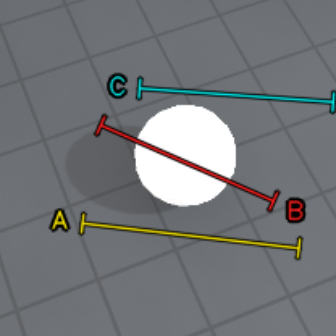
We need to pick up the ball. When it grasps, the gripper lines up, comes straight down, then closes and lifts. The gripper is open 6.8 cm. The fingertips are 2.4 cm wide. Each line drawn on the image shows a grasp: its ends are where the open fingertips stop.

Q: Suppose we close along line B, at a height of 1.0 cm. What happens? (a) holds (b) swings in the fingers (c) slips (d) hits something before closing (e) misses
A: a
